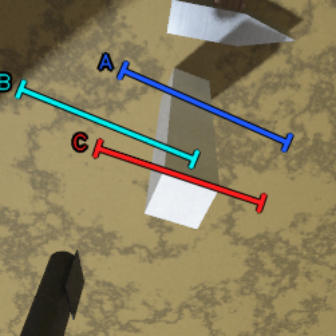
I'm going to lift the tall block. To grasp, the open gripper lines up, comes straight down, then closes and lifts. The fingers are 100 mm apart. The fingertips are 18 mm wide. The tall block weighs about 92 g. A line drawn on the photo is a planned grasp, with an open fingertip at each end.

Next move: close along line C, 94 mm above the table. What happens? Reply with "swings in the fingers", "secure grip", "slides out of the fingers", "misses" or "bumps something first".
secure grip
